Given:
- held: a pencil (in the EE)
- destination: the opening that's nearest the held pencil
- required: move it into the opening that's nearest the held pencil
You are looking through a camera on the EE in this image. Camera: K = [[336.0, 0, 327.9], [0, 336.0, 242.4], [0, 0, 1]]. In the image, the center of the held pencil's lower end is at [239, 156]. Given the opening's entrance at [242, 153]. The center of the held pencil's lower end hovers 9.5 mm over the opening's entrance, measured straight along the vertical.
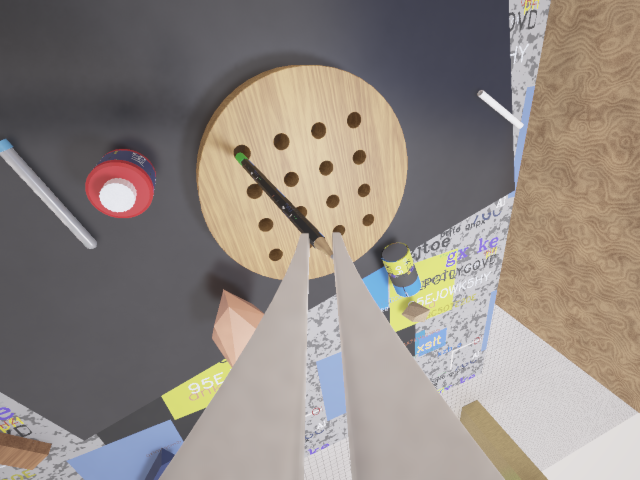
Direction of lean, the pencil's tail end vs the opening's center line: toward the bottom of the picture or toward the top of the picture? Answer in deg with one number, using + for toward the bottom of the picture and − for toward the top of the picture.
5

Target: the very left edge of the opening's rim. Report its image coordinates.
[233, 154]

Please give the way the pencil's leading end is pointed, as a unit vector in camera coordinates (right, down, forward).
[-0.47, -0.49, 0.74]

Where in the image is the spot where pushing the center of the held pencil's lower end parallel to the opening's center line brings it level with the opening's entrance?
[237, 154]

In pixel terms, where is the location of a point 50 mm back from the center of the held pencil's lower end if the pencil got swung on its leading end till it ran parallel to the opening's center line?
[251, 175]
